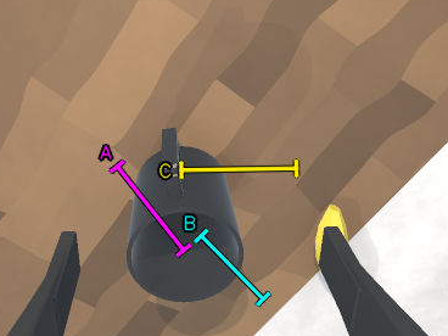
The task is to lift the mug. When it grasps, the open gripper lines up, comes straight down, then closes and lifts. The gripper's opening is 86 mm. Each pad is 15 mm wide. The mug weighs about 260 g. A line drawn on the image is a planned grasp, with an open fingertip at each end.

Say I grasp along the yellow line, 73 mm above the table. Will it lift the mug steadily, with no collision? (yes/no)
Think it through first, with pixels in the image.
Open fingertips: (181, 170) and (296, 168)
Way in: a finger hits the mug at (175, 189).
Answer: no
